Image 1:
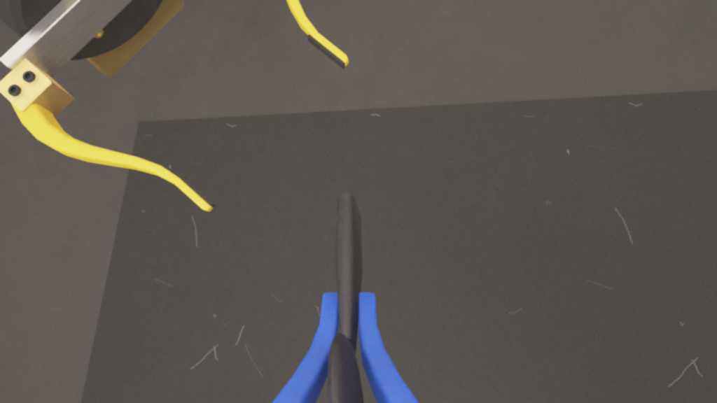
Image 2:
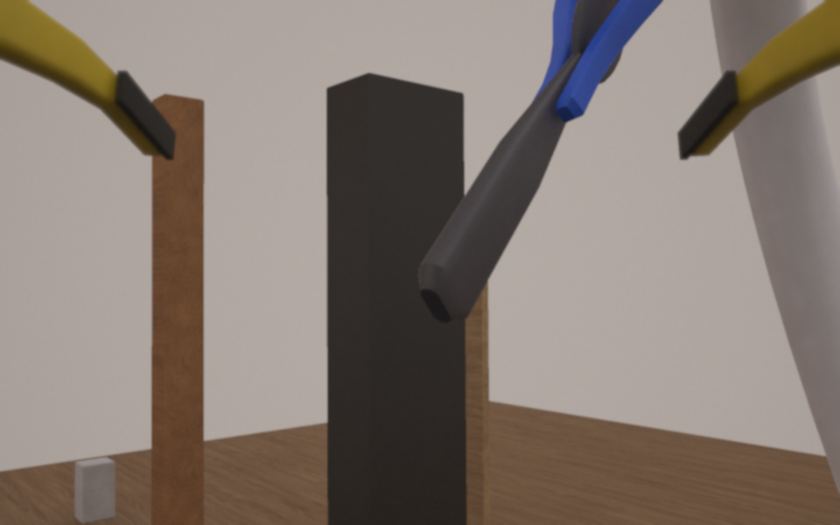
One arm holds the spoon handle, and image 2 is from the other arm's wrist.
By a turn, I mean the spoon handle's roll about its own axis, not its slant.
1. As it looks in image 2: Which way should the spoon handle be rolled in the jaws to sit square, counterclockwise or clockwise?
counterclockwise

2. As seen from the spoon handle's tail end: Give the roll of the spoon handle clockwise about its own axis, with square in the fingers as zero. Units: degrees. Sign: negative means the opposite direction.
-15

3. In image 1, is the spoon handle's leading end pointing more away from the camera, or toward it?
away

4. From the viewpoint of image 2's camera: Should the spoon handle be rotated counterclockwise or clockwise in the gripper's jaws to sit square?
counterclockwise
